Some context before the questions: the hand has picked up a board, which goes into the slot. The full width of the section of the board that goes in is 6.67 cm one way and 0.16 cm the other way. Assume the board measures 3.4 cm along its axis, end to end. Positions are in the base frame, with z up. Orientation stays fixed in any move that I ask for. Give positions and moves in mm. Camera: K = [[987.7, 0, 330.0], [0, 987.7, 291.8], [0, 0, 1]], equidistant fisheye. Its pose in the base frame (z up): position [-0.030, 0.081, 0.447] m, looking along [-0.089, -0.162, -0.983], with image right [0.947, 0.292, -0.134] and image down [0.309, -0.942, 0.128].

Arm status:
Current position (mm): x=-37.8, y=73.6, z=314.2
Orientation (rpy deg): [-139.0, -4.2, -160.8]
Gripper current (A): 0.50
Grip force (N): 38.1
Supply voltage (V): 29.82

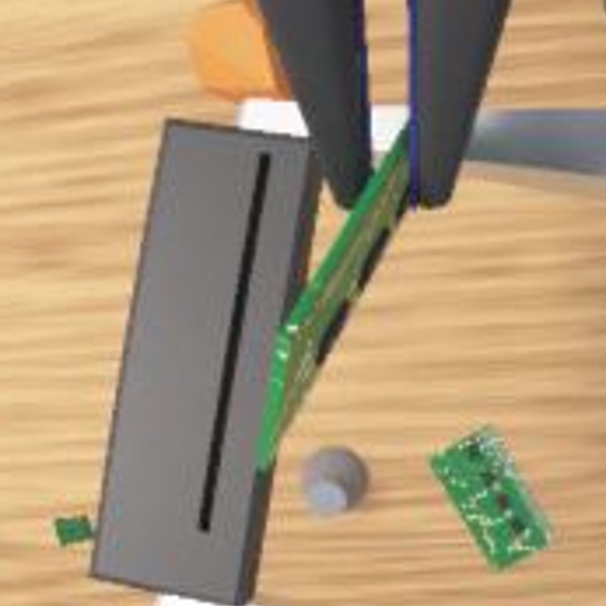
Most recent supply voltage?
29.82 V
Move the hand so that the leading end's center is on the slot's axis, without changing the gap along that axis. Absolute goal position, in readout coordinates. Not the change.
x=-56.7, y=60.2, z=317.2
